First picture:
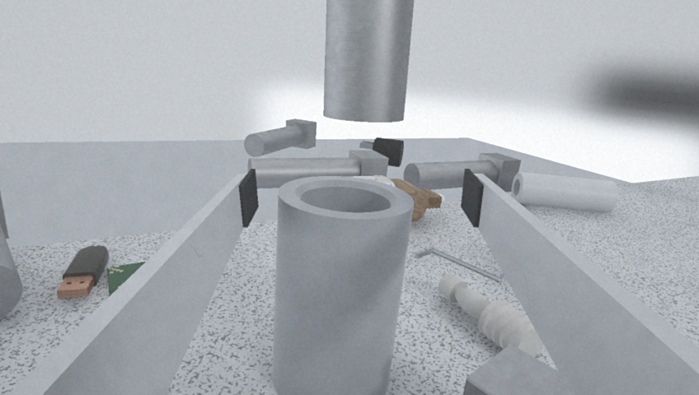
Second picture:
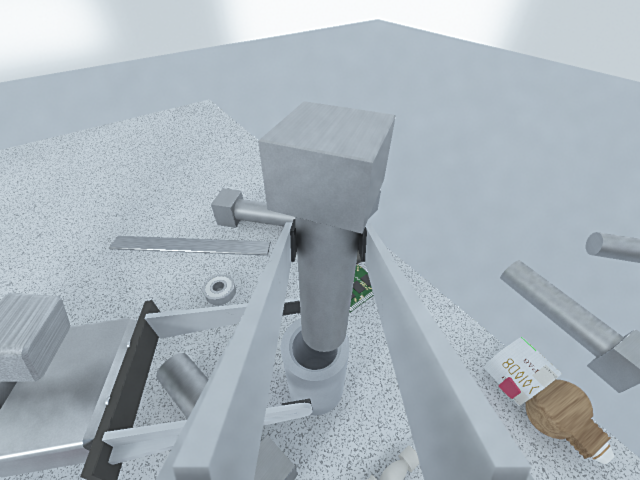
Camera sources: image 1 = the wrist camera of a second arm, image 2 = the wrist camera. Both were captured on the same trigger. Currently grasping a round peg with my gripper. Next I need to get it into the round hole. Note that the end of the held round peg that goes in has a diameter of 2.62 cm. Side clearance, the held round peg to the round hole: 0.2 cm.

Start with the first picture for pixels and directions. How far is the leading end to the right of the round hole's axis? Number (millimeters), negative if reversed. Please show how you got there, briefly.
Leading end at (363, 117), round hole at (346, 194)
Gap along the axis ≈ 25.2 mm
Pushed straight in, it lands at (356, 190)
Its miss has a component of 9.7 px to the right
Scale that way ≈ 2.96 px/mm
Offset = 9.7 / 2.96 = 3.3 mm
So: 3.3
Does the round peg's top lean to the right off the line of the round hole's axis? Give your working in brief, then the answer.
Leading end at (363, 117)
30 mm back along its center line: (369, 17)
If it were straight, that would be at (372, 18)
The difference has a component of 3.6 px to the left
At about 3.29 px/mm, that's 3.6 / 3.29 = 1.1 mm
Its top leans asin(1.1 / 30) = 2° that way, so its leading end points to the right
So: no
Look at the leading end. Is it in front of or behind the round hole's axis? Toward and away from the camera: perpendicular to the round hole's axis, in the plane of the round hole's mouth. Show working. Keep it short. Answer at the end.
The first picture: leading end at (363, 117), round hole at (346, 194)
The second picture: leading end at (323, 330), round hole at (315, 345)
Let g be the gap along the axis, d the offset away from the first picture's camera, and s the offset to the right in the first picture
s ≈ 3.3 mm
In the first picture it looks 25.5 mm out along the axis: 0.95 g + 0.3 d = 25.5
In the second picture it looks 5.4 mm across the axis (right is positive): 1.0 d + 0.07 s = 5.4
Solving: g = 25.2 mm, d = 5.2 mm
So: behind
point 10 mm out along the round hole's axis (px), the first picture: (348, 165)
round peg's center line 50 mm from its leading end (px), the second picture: (326, 275)
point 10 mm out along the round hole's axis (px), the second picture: (314, 338)
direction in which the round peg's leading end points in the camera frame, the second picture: [-0.01, 0.72, 0.69]
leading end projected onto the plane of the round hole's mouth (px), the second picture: (323, 349)
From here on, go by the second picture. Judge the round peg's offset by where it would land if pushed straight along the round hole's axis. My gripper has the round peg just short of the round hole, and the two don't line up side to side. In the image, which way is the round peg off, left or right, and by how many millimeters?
Right, 5.5 mm
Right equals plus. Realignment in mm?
-5.5 mm
